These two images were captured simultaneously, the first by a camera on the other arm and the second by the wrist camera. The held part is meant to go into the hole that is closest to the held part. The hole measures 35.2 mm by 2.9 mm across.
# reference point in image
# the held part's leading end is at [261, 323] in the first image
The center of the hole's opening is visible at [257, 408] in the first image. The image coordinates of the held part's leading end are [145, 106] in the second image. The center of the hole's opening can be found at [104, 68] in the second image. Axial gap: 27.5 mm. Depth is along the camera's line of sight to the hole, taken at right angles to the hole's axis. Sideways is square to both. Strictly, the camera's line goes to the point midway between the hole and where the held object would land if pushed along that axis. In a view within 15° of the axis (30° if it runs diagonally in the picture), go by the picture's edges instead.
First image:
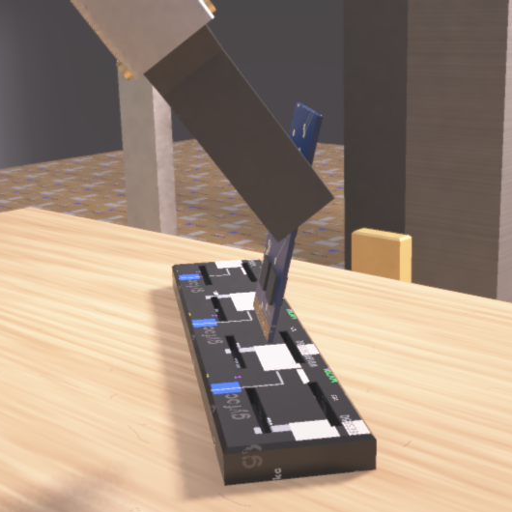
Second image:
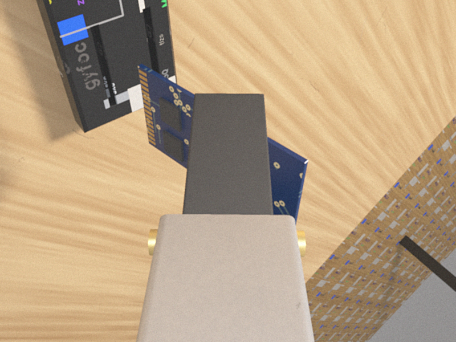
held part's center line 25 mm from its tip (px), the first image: [279, 243]
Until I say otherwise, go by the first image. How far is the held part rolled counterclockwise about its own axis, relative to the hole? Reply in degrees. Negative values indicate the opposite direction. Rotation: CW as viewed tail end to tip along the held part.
-2
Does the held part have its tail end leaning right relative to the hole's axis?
yes
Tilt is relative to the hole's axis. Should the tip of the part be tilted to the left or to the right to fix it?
The tip should be tilted to the right.
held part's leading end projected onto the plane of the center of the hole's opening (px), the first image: [264, 409]
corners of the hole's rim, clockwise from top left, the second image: [90, 27], [98, 25], [116, 104], [110, 107]
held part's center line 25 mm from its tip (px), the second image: [197, 139]
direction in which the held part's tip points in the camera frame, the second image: [-0.75, -0.49, 0.45]
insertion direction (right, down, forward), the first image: [0.02, 0.96, 0.27]
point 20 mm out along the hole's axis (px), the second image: [129, 95]
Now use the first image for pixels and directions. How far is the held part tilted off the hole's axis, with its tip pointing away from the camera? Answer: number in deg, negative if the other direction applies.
-1
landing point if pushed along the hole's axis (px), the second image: [109, 68]
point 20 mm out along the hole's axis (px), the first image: [256, 347]
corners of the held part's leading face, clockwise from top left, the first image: [252, 306], [257, 306], [272, 343], [267, 342]
